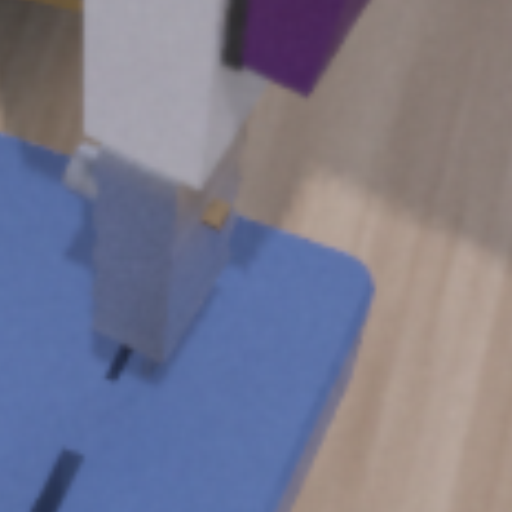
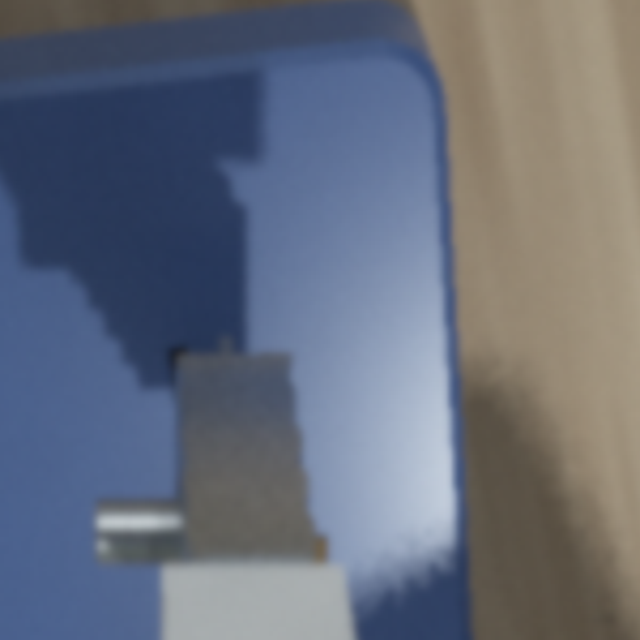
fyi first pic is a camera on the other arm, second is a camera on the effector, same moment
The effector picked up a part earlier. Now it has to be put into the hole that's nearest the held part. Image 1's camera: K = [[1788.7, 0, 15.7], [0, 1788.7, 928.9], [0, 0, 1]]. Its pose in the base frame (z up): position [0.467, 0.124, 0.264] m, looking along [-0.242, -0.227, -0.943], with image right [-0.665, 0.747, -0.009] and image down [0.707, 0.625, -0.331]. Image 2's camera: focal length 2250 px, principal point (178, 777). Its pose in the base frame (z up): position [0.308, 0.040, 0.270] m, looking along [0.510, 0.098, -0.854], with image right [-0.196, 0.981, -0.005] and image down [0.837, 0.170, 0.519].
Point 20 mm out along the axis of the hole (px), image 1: (129, 228)
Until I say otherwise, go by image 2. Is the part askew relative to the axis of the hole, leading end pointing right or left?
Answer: Left
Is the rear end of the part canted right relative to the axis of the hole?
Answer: Yes
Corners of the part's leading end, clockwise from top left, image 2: (220, 336), (230, 336), (229, 384), (219, 384)
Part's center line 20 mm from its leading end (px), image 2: (236, 491)
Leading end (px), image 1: (156, 361)
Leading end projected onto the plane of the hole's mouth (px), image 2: (224, 358)
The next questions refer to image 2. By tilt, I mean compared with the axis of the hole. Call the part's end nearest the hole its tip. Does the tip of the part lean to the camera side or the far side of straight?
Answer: It leans to the camera side, by 6°.
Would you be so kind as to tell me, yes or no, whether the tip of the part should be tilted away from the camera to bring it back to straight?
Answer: Yes
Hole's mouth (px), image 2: (180, 379)
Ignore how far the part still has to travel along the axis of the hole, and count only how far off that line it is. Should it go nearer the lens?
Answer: No
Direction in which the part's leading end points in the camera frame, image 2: [-0.02, -0.60, 0.80]
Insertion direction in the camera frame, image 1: [0.01, 0.33, 0.94]
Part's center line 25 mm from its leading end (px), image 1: (167, 213)
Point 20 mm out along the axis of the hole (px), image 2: (179, 485)
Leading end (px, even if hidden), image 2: (224, 360)
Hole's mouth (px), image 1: (120, 361)
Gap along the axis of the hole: 0.4 mm
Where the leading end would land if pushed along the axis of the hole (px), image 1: (155, 363)
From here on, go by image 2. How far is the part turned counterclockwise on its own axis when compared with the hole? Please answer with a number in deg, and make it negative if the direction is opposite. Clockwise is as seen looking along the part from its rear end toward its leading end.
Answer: -7
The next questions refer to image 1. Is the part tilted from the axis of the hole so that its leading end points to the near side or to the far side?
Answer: Far side
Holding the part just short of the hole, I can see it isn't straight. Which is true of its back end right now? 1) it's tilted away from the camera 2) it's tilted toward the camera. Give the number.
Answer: 2
